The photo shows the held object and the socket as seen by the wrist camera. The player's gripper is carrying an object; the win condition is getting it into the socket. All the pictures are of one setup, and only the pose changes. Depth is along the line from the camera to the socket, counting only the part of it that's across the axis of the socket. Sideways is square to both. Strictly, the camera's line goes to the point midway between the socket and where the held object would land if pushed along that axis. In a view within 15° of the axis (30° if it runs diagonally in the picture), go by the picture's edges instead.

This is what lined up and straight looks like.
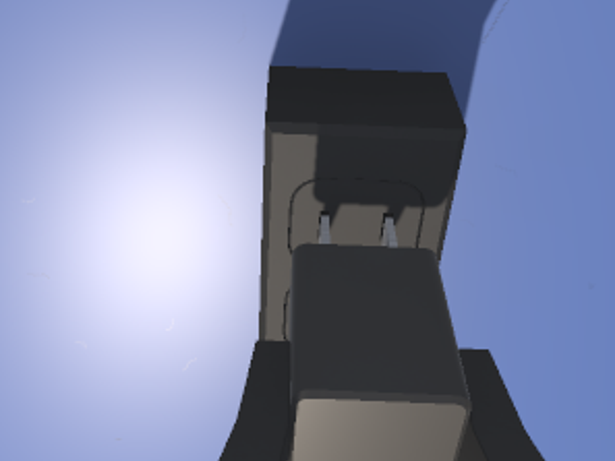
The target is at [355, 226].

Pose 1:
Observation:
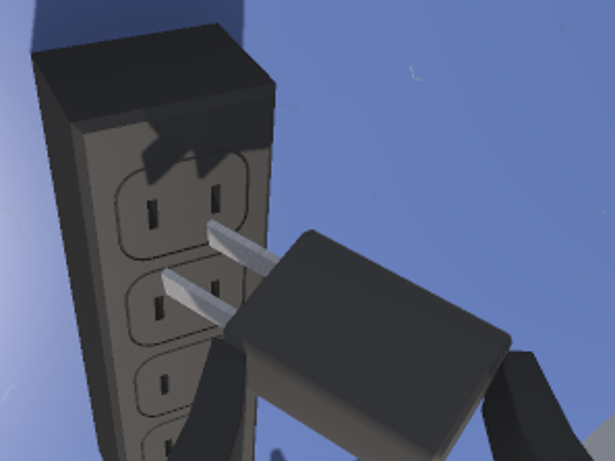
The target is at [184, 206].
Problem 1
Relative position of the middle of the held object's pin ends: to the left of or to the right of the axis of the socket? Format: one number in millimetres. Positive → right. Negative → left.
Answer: -4.5

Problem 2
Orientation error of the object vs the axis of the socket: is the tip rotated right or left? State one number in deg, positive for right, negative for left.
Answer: -25
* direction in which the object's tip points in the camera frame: [-0.82, -0.48, 0.32]

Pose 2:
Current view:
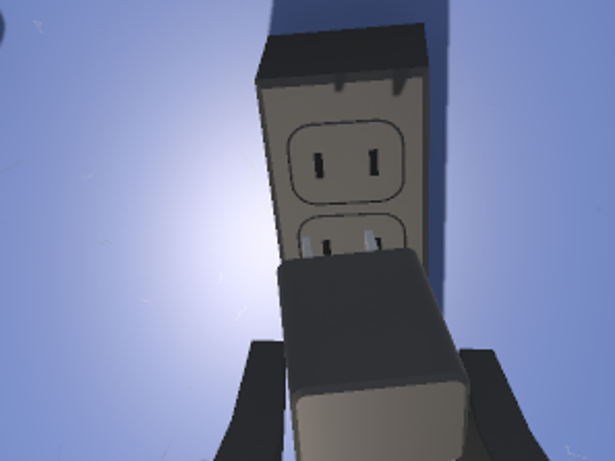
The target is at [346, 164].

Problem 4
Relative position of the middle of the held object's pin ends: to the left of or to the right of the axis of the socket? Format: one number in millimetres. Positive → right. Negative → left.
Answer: -0.6

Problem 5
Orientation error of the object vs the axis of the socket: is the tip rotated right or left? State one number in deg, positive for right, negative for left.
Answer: -9
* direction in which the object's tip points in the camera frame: [-0.04, -0.55, 0.84]

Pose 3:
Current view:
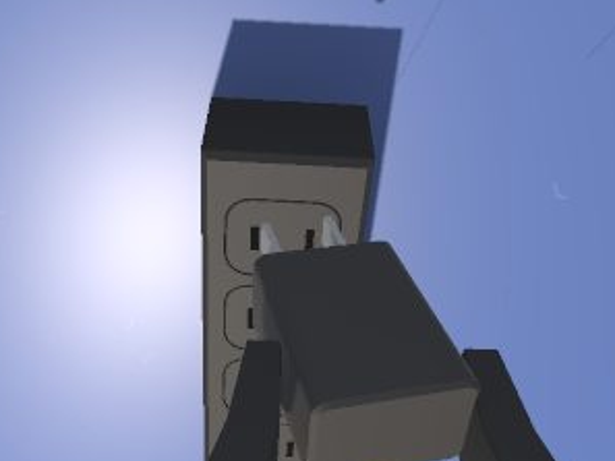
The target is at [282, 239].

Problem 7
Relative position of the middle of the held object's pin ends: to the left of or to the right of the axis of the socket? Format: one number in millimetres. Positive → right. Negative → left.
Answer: 2.8

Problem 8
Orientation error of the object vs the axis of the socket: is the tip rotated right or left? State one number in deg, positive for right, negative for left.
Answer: -15
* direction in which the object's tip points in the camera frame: [-0.24, -0.61, 0.75]

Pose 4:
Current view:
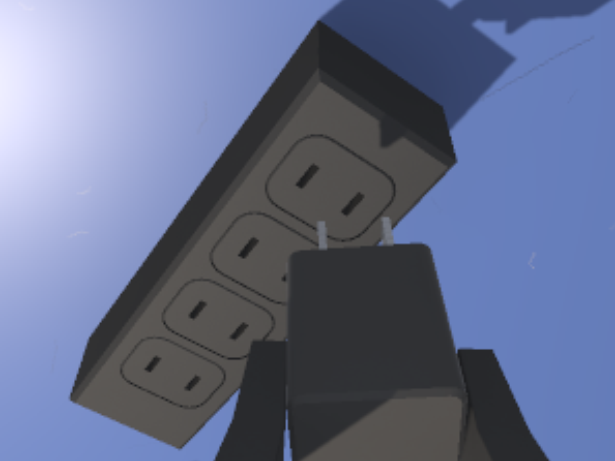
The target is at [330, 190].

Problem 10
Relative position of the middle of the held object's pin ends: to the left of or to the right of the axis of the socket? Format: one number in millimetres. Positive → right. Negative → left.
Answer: 4.6

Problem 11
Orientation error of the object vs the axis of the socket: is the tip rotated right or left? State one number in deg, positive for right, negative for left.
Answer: -2
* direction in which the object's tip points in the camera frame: [0.02, -0.62, 0.78]
